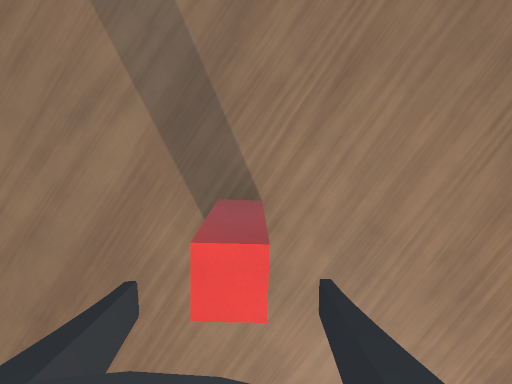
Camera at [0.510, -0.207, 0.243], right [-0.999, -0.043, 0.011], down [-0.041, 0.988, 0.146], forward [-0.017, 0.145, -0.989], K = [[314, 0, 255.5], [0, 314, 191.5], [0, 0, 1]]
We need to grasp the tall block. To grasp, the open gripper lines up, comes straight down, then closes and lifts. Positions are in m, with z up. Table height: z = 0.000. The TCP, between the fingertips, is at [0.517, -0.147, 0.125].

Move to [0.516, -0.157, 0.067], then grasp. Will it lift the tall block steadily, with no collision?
Yes.
